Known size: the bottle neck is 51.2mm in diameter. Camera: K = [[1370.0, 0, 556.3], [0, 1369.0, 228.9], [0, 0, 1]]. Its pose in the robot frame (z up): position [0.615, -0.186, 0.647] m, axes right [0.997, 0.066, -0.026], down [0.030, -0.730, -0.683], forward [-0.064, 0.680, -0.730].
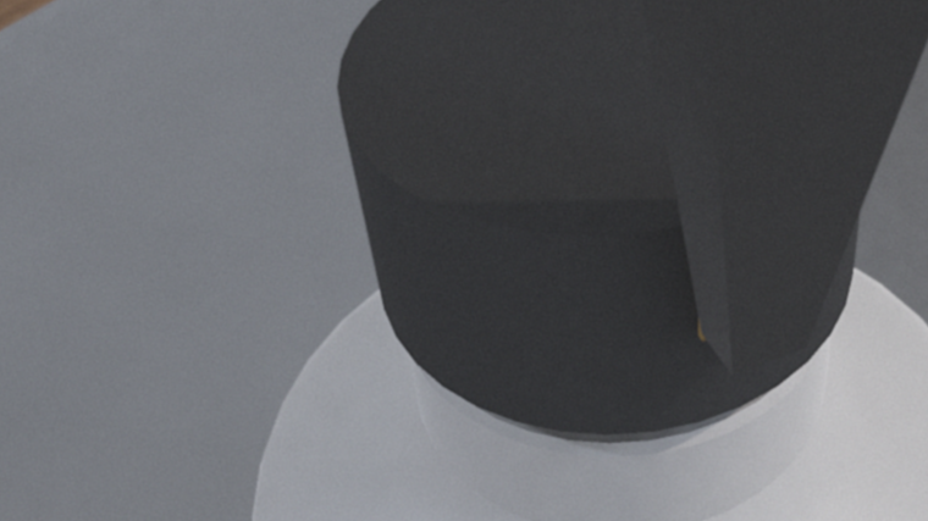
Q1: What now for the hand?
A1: It's lined up and straight, so guide it straight on.
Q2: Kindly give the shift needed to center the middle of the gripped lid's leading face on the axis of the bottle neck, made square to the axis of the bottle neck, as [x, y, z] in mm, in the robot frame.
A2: [0.0, 0.0, 0.0]
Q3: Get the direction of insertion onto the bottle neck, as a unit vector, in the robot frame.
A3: [0.04, -0.07, -1.00]
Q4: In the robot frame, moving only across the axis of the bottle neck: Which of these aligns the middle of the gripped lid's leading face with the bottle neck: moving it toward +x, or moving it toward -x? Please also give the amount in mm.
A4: 0.0 mm
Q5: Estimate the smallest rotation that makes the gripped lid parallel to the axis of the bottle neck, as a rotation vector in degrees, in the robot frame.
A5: [0, 0, 0]
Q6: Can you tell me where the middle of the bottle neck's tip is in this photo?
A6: (614, 278)
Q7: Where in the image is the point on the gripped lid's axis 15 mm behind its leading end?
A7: (608, 151)
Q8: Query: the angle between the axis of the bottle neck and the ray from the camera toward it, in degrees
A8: 45
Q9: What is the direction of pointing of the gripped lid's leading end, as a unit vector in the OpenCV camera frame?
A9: [0.07, 0.73, 0.68]
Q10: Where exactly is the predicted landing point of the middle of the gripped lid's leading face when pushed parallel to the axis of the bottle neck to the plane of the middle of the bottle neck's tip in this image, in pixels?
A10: (614, 278)
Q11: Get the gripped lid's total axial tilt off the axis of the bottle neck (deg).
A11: 0
